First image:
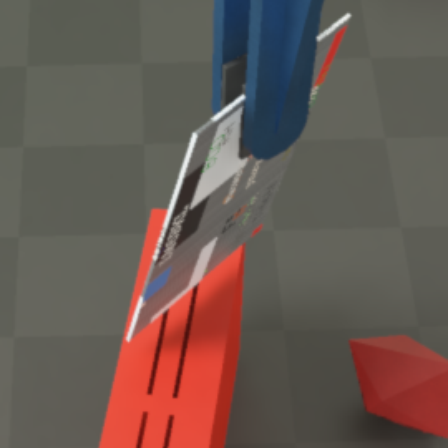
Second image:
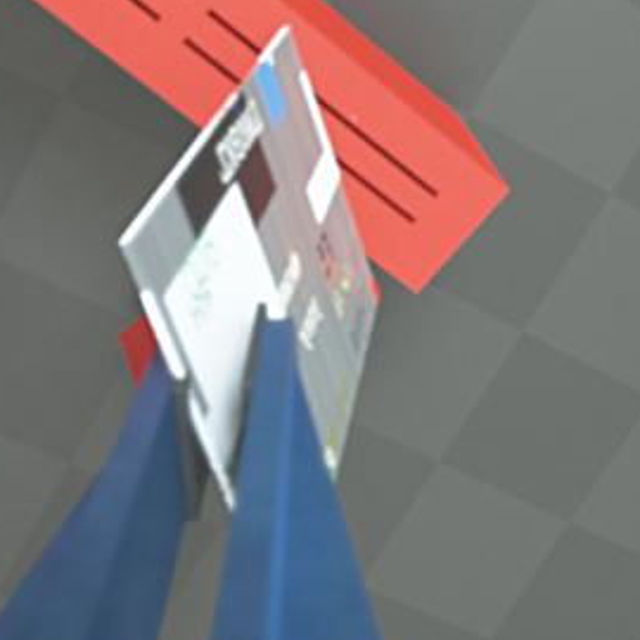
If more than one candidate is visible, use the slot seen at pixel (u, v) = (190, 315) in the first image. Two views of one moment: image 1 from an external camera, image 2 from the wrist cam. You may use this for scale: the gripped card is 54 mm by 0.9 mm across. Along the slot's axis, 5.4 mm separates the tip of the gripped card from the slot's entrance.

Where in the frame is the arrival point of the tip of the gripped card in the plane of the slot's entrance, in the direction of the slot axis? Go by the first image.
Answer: x=195, y=295
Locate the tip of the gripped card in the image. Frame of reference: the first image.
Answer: x=195, y=282
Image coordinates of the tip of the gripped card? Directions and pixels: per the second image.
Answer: x=333, y=167
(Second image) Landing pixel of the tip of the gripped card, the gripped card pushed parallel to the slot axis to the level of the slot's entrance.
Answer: x=332, y=159
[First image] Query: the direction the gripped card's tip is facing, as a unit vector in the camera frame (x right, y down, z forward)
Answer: [-0.18, 0.53, 0.83]
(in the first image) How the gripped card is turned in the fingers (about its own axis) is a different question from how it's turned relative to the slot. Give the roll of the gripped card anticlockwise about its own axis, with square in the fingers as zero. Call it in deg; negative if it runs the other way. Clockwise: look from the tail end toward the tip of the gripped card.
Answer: +14
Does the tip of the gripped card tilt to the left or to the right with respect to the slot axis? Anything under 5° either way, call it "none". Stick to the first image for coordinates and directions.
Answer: left
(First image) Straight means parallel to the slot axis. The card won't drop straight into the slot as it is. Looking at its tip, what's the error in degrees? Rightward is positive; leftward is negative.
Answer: -11°
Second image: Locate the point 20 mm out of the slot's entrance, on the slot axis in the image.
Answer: x=307, y=164
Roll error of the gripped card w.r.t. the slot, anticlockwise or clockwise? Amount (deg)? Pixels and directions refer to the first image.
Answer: 33° clockwise
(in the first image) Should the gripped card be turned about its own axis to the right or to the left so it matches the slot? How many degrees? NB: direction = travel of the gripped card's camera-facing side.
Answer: 33° right
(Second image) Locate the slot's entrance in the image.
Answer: x=303, y=134
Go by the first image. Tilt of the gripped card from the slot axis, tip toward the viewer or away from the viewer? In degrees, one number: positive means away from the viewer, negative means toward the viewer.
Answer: +7
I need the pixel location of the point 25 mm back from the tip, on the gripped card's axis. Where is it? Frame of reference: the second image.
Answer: x=310, y=225
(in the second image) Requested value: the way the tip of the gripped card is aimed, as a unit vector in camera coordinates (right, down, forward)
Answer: [0.08, -0.37, 0.92]
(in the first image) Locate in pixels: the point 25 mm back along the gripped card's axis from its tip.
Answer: x=215, y=229
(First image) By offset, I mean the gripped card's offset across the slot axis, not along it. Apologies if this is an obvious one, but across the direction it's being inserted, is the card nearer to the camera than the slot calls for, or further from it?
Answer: further
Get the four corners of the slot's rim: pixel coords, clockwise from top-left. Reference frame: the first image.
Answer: x=201, y=242, x=206, y=243, x=178, y=395, x=172, y=395
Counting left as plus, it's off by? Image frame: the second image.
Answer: -4.5 mm
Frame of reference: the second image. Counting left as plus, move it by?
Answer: 4.5 mm
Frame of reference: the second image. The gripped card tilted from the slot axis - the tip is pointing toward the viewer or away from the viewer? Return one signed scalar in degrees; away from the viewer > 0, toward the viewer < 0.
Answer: -4
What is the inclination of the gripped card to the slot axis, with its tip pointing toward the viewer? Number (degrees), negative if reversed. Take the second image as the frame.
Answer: +4
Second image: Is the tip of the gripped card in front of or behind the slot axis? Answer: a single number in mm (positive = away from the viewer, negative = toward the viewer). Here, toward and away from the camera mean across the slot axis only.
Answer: +5.6
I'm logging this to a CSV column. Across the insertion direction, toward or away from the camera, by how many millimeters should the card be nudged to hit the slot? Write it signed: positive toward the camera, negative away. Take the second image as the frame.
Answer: 5.6
